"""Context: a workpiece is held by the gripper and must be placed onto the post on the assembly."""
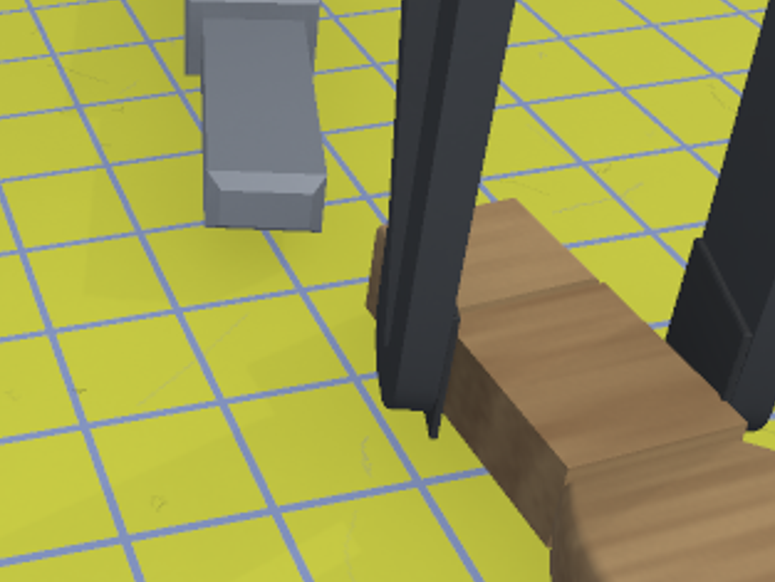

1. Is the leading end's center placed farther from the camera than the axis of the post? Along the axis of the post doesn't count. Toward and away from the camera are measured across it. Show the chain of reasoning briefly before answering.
Leading end at [439, 253], post at [265, 210]
Gap along the axis ≈ 6.1 mm
Pushed straight on, it lands at [433, 225]
Its miss has a component of 37.9 px farther from the camera
Scale that way ≈ 5.67 px/mm
Offset = 37.9 / 5.67 = 6.7 mm
Answer: Yes
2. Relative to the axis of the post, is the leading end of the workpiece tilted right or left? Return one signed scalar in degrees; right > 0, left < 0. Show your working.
Leading end at [439, 253]
50 mm back along its center line: [688, 532]
If it were straight, that would be at [513, 546]
The difference has a component of 183.1 px right
At about 9.94 px/mm, that's 183.1 / 9.94 = 18.4 mm
Its back end leans asin(18.4 / 50) = 22° that way, so its leading end points left
Answer: -22
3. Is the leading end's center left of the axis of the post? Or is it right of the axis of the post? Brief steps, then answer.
Leading end at [439, 253], post at [265, 210]
Gap along the axis ≈ 6.1 mm
Pushed straight on, it lands at [433, 225]
Its miss has a component of 162.9 px right
Scale that way ≈ 7.27 px/mm
Offset = 162.9 / 7.27 = 22.4 mm
Answer: Right
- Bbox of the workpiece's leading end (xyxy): [363, 195, 517, 309]
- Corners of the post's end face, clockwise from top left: [220, 190], [312, 194], [309, 229], [218, 225]
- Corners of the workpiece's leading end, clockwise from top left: [375, 224], [517, 195], [499, 280], [363, 309]
